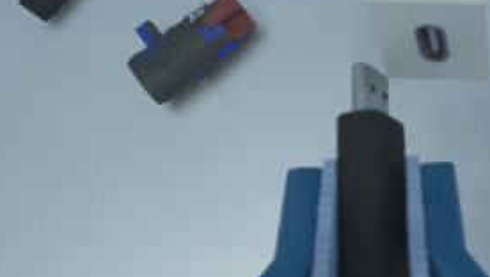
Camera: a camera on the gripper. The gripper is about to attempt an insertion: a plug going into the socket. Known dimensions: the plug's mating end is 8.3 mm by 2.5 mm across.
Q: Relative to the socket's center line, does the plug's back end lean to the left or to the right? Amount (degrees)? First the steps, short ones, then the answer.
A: Leading end at x=370, y=70
20 mm back along its center line: x=373, y=219
If it were straight, that would be at x=349, y=213
The difference has a component of 23.8 px to the right
At about 7.97 px/mm, that's 23.8 / 7.97 = 3.0 mm
Its back end leans asin(3.0 / 20) = 9° that way, so its leading end points to the left
Answer: right, 9 deg

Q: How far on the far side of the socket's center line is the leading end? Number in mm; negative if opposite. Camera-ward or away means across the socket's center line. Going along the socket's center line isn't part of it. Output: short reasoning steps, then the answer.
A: Leading end at x=370, y=70, socket at x=432, y=43
Gap along the axis ≈ 1.0 mm
Pushed straight in, it lands at x=371, y=64
Its miss has a component of 27.4 px further from the camera
Scale that way ≈ 3.51 px/mm
Offset = 27.4 / 3.51 = 7.8 mm
Answer: 7.8

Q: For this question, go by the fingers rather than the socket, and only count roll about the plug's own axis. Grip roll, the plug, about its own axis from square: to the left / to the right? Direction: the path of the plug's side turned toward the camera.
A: left

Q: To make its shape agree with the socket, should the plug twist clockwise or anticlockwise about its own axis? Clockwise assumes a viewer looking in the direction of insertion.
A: clockwise

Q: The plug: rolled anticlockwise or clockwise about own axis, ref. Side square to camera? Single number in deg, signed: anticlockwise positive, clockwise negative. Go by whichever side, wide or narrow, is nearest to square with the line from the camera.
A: 26

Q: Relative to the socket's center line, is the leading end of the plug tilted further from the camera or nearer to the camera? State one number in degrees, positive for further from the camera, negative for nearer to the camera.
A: -7

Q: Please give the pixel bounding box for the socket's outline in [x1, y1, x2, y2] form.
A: [419, 27, 445, 59]

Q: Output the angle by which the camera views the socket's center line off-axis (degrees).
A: 61 deg

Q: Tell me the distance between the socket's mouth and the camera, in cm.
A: 11.1 cm
